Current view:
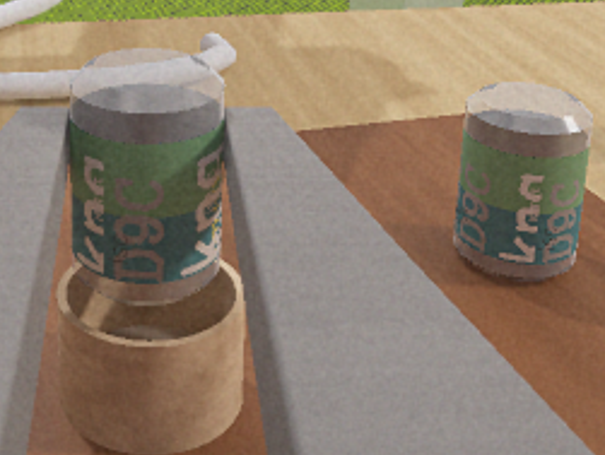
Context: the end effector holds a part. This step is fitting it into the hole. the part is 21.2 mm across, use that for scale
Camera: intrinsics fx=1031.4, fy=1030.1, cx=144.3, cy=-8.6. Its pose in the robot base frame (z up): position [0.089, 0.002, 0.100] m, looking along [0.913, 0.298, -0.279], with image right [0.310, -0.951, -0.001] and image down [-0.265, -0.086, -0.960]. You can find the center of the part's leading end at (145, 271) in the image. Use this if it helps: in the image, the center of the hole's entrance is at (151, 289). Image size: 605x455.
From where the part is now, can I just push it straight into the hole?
Yes. It's lined up and straight, so guide it straight in.

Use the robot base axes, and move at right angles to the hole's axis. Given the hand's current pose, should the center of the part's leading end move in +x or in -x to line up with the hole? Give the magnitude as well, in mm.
-x, 0.2 mm

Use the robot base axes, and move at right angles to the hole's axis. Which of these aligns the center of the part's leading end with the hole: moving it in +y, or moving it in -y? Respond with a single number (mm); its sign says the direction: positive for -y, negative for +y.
0.9

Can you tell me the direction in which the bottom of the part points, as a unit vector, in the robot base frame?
[0.00, 0.01, -1.00]

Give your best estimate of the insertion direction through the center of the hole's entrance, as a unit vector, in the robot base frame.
[0.00, 0.00, -1.00]
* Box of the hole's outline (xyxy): [66, 246, 236, 341]
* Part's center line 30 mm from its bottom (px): (147, 77)

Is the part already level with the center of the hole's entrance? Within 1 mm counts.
No
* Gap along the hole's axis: 2.7 mm
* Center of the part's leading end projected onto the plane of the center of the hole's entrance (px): (145, 288)
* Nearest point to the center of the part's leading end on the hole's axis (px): (151, 273)
